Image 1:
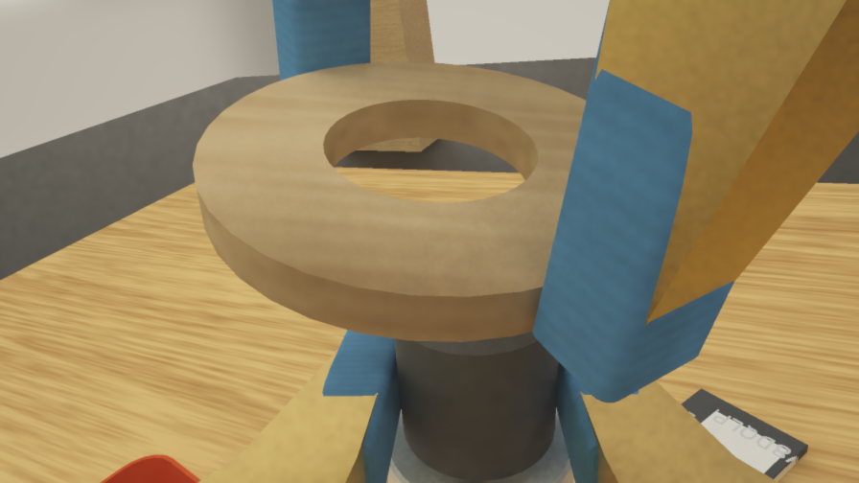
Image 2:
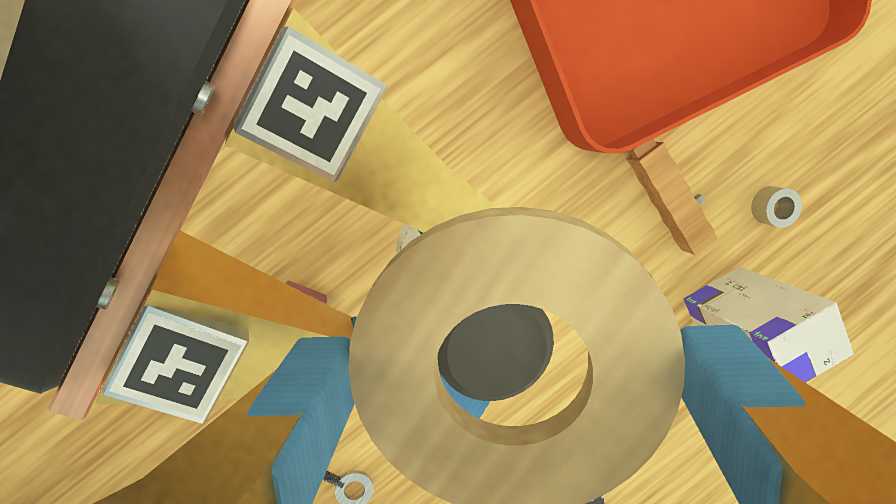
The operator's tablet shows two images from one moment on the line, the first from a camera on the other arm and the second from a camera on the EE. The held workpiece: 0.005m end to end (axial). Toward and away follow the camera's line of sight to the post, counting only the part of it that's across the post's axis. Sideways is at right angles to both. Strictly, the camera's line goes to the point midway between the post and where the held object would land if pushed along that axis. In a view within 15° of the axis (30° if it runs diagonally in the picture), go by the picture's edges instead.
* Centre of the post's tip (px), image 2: [497, 351]
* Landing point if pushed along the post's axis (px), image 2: [489, 318]
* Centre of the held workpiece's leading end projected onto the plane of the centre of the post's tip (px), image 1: [436, 311]
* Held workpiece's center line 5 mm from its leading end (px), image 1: [431, 147]

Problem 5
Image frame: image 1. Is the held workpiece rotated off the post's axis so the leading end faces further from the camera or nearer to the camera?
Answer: Further
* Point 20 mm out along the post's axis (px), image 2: [524, 406]
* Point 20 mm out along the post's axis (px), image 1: [471, 151]
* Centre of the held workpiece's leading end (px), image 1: [428, 185]

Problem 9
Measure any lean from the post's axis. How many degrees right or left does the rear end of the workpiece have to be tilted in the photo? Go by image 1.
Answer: 7° left.

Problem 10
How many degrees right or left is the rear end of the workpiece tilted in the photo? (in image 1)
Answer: 7° right.
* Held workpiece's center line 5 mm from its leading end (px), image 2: [512, 376]
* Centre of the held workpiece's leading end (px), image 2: [512, 360]

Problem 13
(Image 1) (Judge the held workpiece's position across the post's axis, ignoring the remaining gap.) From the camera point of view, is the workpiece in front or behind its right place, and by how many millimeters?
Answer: In front, 4.7 mm

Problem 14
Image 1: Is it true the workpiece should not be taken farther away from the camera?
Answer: No
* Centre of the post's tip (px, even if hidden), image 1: [474, 291]
